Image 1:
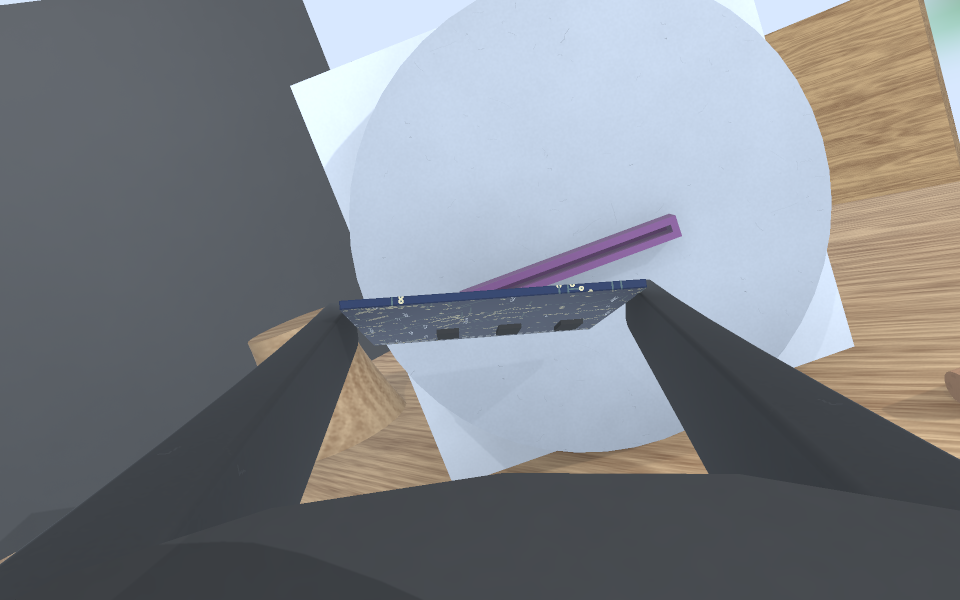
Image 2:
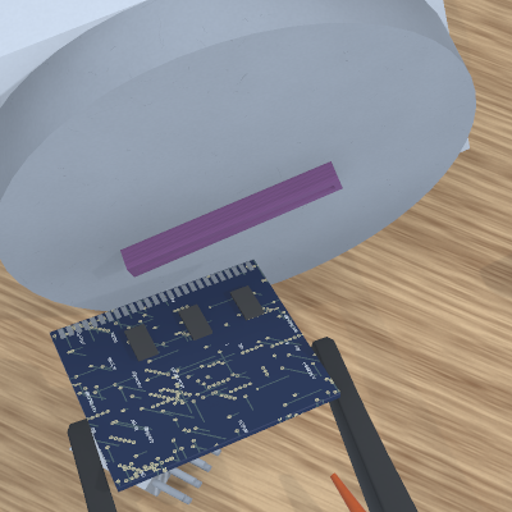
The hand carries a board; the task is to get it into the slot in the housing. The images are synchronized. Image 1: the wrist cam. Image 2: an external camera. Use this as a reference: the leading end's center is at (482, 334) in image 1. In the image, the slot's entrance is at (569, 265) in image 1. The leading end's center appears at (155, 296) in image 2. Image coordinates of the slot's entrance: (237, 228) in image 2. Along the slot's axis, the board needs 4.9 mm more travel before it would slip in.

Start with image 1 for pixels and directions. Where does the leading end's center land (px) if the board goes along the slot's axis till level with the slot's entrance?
(482, 329)

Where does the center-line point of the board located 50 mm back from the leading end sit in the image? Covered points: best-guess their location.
(493, 299)

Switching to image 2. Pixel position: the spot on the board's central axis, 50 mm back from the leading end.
(226, 425)

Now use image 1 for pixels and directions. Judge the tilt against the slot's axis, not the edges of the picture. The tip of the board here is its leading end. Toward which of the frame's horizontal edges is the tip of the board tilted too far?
Toward the bottom edge

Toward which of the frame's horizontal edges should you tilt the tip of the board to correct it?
Toward the top edge

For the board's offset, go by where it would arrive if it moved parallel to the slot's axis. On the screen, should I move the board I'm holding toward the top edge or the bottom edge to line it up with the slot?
top

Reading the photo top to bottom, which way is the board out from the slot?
Toward the bottom

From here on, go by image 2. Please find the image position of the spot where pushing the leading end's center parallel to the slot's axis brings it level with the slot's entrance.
(150, 280)

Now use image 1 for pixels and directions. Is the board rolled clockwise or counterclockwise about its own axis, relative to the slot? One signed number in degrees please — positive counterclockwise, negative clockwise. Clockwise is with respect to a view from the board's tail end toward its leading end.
-16

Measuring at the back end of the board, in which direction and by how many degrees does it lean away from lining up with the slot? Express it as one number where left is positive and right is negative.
-3°

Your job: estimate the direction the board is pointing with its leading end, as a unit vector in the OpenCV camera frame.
[-0.05, 0.19, 0.98]

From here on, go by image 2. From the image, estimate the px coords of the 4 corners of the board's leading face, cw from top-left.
(52, 330), (251, 259), (251, 263), (53, 335)

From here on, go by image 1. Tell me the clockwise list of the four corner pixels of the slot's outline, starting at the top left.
(469, 298), (669, 225), (671, 232), (471, 305)

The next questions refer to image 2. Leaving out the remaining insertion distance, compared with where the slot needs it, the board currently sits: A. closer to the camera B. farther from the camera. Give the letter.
B

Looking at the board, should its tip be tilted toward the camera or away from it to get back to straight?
toward

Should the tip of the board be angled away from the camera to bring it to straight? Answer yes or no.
no
